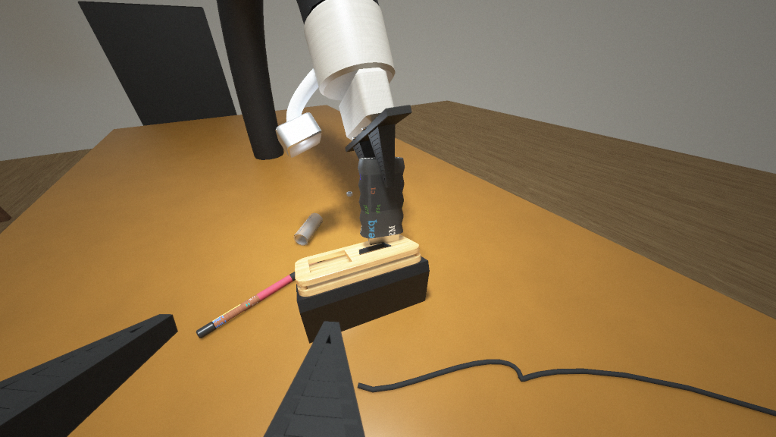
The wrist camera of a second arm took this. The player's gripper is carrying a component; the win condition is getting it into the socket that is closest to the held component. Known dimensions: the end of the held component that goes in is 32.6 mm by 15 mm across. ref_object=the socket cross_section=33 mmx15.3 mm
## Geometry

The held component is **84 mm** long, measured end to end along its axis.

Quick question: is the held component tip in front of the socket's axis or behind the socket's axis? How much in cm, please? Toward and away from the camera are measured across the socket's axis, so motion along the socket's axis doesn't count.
Hard to tell from this view: probably between 0.20 cm behind and 1.50 cm behind. A closer look or another angle would help.

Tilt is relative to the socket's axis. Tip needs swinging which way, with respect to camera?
Toward the camera.

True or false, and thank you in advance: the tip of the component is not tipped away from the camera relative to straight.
False

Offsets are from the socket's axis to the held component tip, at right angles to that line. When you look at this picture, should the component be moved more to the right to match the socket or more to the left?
left

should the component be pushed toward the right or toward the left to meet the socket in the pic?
toward the left

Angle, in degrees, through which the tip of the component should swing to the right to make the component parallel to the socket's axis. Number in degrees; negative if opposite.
8

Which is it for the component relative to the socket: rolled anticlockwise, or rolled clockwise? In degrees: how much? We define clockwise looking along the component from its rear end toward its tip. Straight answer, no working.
anticlockwise, 2°
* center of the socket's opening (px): (373, 248)
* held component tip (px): (381, 240)
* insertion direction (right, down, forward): [0.16, 0.97, 0.19]
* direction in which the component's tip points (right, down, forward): [0.00, 0.95, 0.30]
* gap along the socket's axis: 0.36 cm
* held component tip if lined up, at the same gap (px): (373, 244)
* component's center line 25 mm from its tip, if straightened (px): (378, 217)
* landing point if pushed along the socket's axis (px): (382, 243)
